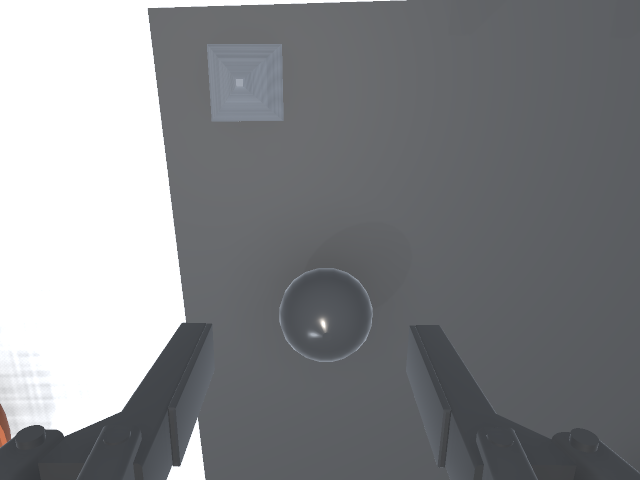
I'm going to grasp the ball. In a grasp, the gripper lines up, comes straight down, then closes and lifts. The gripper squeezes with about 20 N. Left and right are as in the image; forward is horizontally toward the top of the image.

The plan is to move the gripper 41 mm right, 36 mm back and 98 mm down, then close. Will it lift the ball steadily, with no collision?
No

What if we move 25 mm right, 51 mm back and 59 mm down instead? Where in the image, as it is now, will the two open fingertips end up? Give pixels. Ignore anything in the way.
(308, 383) and (434, 384)

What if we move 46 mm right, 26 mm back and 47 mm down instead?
(359, 342) and (498, 344)
